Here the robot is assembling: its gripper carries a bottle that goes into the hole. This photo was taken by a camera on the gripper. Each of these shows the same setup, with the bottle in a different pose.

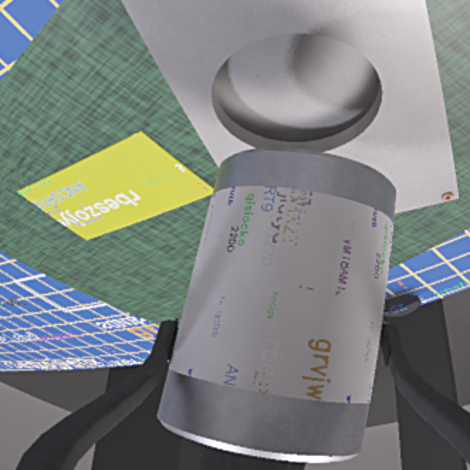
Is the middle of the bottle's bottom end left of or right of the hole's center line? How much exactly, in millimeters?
right, 3.4 mm
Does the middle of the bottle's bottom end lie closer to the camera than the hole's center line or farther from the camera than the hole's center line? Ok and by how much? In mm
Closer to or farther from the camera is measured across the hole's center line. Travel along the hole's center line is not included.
farther, 1.0 mm
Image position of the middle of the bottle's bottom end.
(307, 180)
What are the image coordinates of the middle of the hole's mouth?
(296, 100)

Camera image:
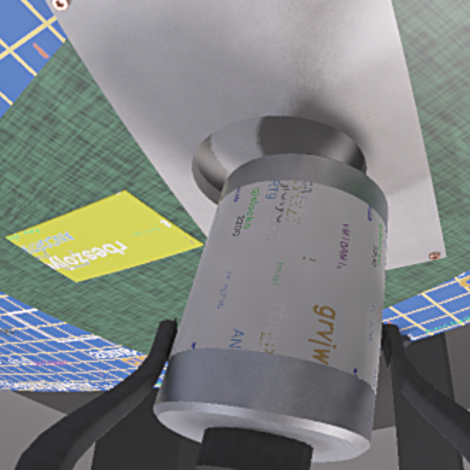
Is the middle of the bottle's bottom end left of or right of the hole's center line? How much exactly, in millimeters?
right, 9.8 mm
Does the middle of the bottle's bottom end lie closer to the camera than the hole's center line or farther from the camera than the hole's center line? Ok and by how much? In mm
farther, 0.4 mm
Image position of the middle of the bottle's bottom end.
(305, 203)
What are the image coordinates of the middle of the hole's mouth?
(279, 175)

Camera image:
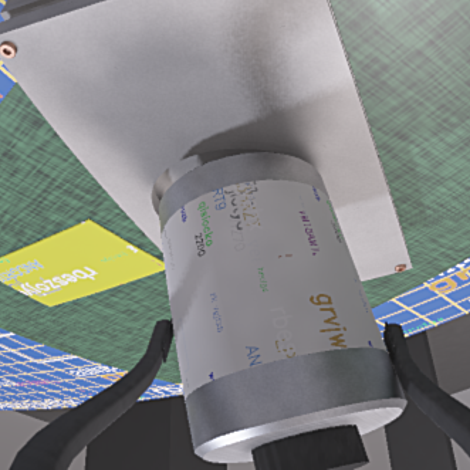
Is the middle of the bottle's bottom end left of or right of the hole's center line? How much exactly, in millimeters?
right, 1.2 mm
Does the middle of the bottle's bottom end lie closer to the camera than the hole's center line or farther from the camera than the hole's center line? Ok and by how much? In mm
closer, 10.5 mm
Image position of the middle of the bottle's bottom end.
(241, 201)
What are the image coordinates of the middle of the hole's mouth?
(238, 203)

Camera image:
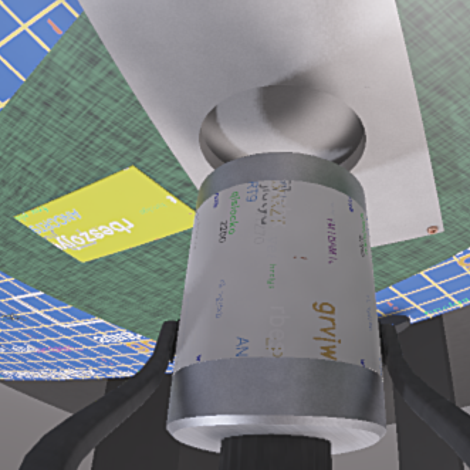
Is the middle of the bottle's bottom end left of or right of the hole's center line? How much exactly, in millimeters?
0.0 mm
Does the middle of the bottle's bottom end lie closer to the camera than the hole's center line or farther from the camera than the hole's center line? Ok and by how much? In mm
0.0 mm
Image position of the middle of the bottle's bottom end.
(281, 200)
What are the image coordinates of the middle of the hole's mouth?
(282, 145)

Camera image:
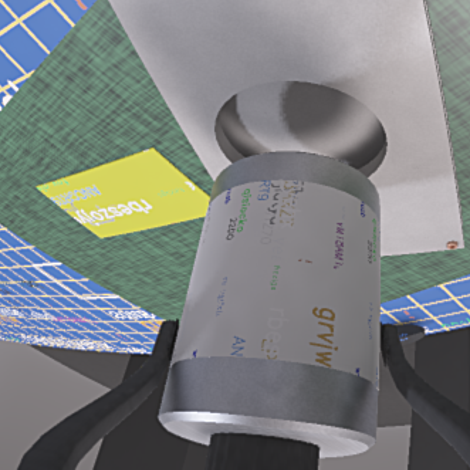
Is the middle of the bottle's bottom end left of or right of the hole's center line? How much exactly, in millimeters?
right, 2.2 mm
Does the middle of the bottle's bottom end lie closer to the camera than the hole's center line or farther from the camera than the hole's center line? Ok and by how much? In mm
farther, 5.5 mm
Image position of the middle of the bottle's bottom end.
(295, 199)
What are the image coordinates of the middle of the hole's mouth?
(299, 143)

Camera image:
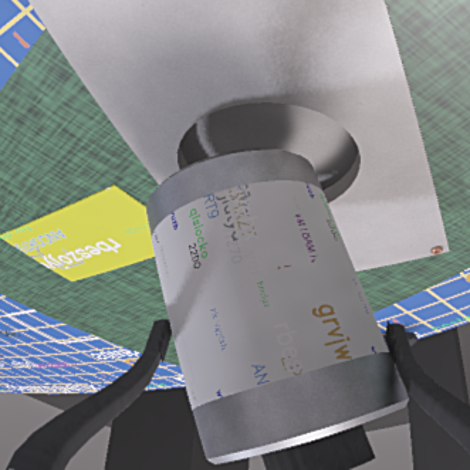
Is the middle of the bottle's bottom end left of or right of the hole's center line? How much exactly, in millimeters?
left, 12.9 mm
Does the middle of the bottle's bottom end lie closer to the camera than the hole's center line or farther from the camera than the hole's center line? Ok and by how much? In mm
farther, 1.5 mm
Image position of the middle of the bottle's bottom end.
(230, 192)
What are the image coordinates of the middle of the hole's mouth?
(268, 166)

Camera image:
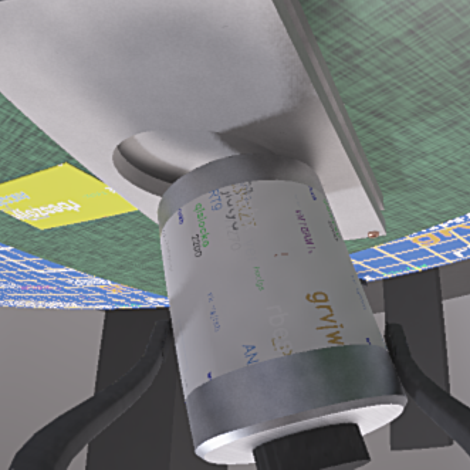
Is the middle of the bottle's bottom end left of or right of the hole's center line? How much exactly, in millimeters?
right, 15.7 mm
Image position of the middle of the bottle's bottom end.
(239, 203)
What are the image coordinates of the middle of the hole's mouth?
(200, 172)

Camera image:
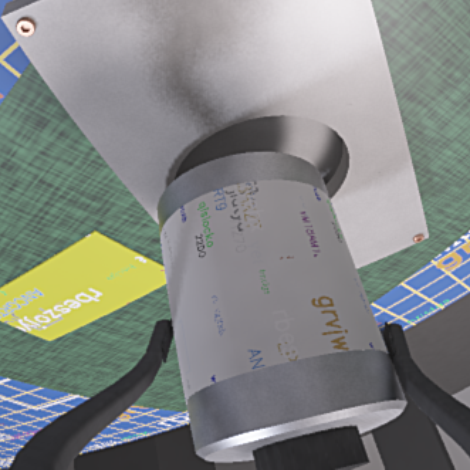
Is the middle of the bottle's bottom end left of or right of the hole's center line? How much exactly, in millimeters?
left, 10.0 mm
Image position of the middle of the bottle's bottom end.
(240, 199)
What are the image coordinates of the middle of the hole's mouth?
(263, 181)
